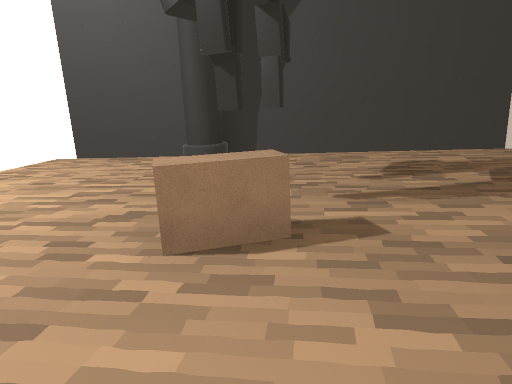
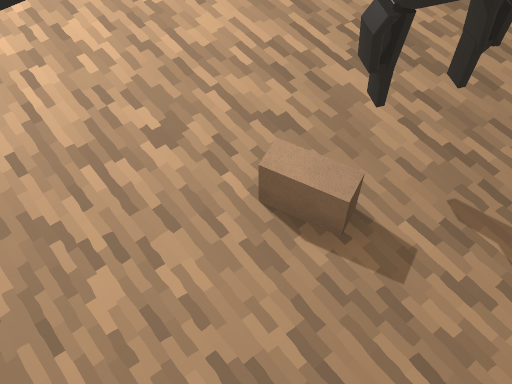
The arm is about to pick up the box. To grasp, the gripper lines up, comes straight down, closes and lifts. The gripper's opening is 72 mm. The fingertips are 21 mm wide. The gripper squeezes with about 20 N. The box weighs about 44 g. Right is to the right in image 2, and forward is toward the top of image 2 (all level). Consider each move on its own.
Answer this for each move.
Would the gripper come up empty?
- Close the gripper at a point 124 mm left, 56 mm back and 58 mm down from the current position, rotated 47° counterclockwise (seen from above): No.
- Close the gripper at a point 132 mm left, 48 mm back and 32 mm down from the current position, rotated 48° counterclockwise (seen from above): No.
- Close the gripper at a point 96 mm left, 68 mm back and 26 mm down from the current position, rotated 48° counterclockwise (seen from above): Yes.
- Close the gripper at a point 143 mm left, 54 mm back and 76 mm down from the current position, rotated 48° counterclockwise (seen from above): No.
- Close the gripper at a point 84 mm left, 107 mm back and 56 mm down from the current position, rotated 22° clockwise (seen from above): Yes.
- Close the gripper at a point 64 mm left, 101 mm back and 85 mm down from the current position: Yes.
